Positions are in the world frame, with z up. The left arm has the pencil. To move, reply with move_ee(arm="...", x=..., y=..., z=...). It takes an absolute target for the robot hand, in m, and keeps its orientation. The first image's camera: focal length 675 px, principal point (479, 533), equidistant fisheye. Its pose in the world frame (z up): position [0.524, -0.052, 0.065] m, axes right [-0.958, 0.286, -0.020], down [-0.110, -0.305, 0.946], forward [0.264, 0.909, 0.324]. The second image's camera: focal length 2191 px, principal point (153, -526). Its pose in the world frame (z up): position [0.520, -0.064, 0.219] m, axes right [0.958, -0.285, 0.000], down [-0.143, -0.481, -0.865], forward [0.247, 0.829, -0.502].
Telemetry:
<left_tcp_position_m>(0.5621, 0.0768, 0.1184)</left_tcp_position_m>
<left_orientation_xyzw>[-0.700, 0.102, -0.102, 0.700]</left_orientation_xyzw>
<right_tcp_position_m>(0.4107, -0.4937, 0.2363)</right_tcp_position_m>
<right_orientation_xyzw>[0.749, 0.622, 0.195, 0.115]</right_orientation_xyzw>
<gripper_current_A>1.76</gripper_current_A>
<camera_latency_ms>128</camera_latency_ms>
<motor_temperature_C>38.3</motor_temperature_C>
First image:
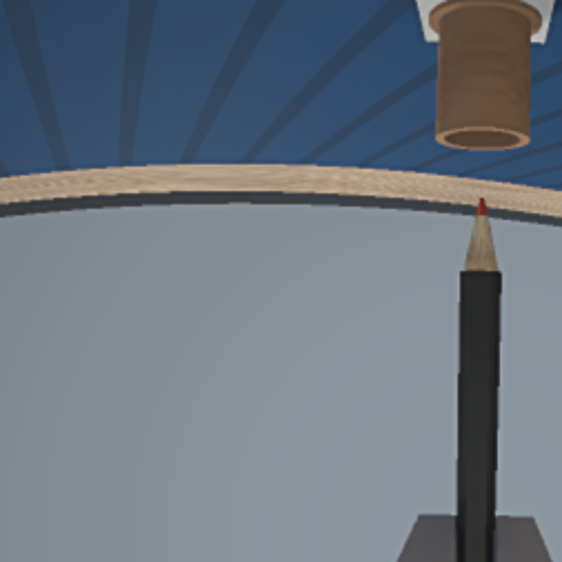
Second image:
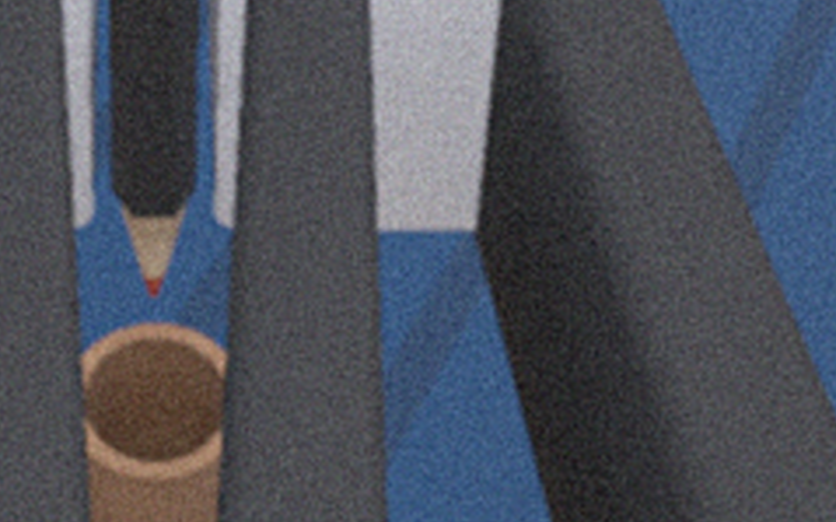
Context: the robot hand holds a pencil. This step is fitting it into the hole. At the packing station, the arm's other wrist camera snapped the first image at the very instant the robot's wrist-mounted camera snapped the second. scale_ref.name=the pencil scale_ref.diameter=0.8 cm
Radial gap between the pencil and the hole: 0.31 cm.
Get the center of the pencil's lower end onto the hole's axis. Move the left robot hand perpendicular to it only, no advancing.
move_ee(arm="left", x=0.5613, y=0.0735, z=0.1184)
